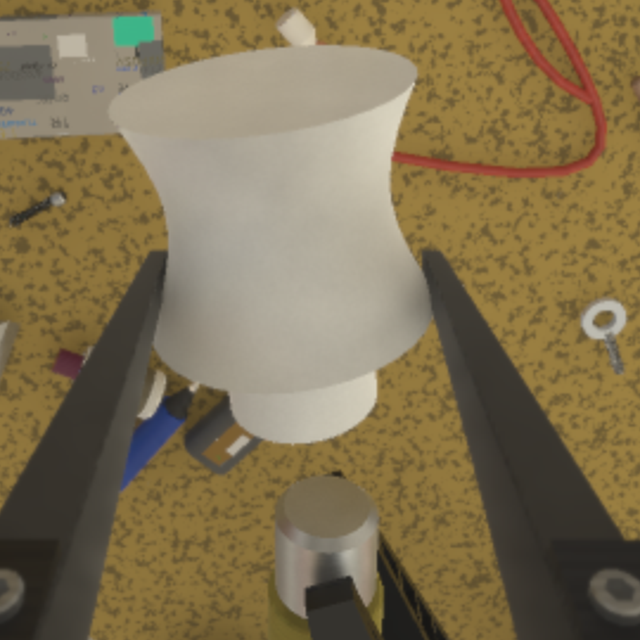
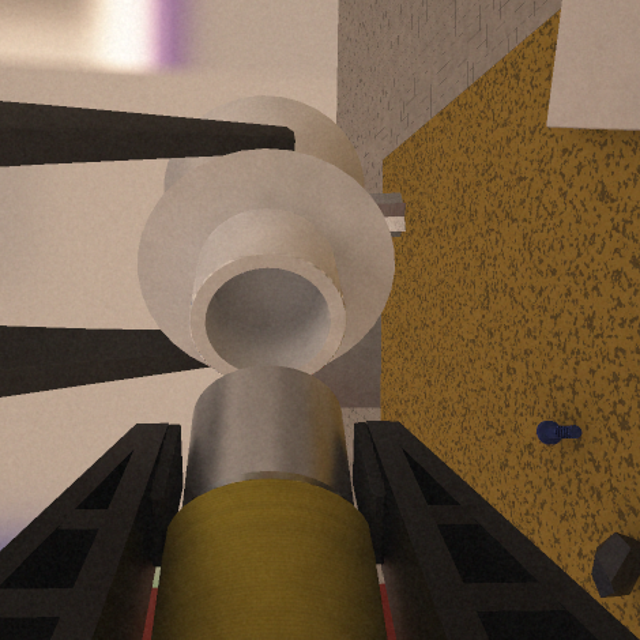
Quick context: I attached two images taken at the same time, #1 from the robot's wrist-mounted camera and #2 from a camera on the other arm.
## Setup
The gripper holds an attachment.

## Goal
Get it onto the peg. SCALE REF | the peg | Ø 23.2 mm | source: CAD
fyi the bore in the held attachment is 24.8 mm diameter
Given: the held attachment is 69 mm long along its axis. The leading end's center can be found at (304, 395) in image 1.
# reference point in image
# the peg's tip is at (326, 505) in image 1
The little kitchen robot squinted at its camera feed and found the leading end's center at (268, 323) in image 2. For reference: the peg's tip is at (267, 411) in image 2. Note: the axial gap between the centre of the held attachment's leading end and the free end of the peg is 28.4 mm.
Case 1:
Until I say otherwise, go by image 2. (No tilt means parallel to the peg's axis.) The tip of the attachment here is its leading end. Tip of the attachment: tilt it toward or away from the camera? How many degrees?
Away, 7°
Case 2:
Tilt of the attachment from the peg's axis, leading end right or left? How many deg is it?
Right, 1°
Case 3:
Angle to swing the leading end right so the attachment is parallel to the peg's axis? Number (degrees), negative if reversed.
-1
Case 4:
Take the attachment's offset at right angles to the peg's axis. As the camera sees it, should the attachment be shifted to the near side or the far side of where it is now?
the near side
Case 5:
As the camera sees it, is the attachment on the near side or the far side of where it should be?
the far side
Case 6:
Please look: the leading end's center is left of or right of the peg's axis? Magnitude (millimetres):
Right, 0.2 mm
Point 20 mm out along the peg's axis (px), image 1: (328, 429)
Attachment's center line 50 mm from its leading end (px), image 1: (274, 178)
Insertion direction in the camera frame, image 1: [0.00, 0.95, 0.30]
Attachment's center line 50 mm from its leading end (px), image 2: (265, 222)
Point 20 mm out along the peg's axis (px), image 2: (266, 330)
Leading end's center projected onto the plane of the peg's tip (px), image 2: (269, 434)
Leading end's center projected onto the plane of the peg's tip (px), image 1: (303, 504)
